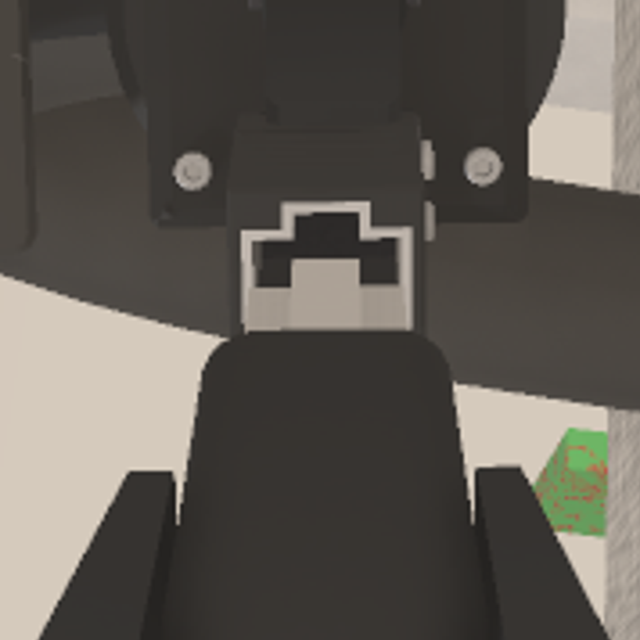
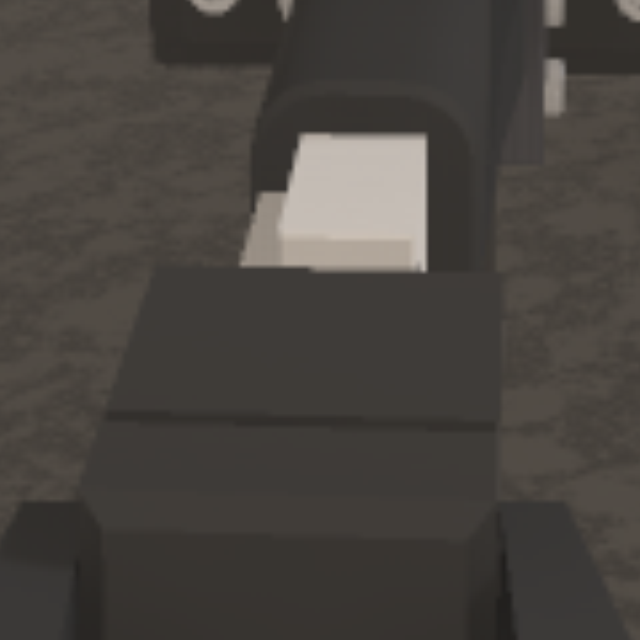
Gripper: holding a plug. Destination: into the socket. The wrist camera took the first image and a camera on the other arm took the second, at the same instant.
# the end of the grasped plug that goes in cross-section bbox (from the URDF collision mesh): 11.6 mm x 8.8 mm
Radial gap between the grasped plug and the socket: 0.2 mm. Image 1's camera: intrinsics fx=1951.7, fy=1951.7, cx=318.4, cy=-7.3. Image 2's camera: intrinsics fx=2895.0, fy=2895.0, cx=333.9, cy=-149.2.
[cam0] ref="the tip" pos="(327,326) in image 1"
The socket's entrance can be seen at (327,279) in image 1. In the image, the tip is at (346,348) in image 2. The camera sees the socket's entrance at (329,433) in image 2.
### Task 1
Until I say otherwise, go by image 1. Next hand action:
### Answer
It's lined up and straight, so guide it straight in.
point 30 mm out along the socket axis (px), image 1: (325,440)
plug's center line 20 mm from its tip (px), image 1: (326,441)
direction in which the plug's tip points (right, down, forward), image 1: [0.01, -0.21, 0.98]
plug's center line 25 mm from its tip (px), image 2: (374,175)
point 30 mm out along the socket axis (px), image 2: (366,203)
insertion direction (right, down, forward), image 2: [-0.07, 0.22, -0.97]
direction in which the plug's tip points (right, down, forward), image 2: [-0.07, 0.22, -0.97]
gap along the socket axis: 9.8 mm
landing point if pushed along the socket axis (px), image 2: (332,434)
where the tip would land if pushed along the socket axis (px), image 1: (327,281)
